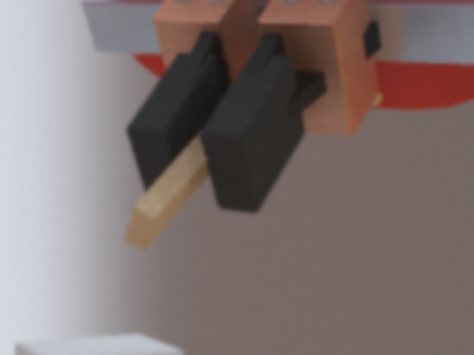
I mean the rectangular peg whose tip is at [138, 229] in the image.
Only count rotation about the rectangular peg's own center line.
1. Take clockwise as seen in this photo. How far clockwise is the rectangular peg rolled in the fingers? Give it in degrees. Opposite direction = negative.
+23
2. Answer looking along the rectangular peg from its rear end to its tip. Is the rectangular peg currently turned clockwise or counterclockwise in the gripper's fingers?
Counterclockwise
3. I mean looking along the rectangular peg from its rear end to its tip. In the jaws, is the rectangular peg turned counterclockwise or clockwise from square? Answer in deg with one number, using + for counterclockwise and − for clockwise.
+23
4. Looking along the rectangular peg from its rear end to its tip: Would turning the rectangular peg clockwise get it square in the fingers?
Yes
